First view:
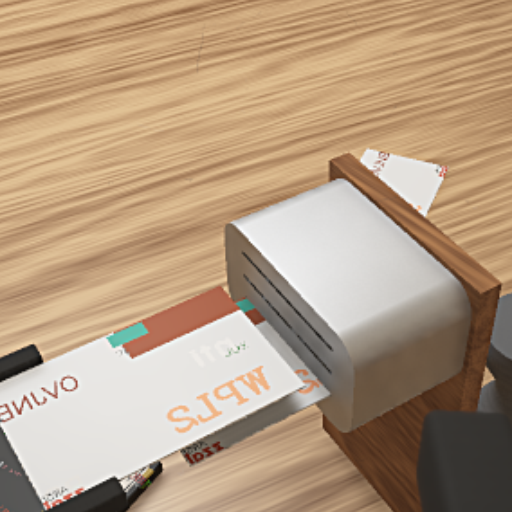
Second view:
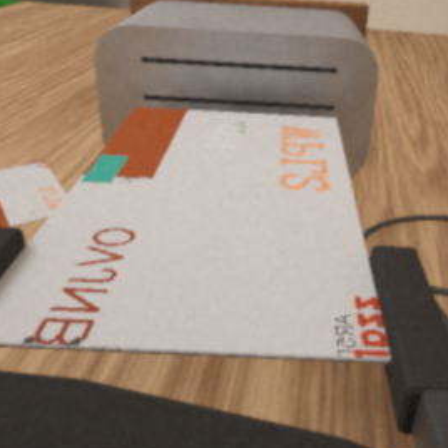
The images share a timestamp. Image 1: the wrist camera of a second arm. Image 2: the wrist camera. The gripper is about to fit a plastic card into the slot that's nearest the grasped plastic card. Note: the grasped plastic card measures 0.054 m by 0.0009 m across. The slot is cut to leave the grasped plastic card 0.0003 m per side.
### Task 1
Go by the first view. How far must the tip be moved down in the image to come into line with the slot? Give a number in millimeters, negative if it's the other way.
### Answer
0.0
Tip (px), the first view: (261, 333)
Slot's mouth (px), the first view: (285, 322)
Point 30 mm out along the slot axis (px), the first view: (207, 358)
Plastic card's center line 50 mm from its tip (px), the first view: (123, 398)
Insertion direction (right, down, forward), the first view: [0.84, -0.38, 0.39]
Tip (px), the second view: (236, 113)
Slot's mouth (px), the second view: (239, 102)
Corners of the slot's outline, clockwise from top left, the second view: (146, 94), (331, 105), (330, 110), (146, 99)
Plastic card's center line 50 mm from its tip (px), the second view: (212, 207)
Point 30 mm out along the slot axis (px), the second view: (228, 143)
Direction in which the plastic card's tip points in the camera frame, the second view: [0.00, -0.45, 0.89]
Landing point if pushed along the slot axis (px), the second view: (239, 102)
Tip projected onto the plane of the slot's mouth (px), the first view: (285, 322)
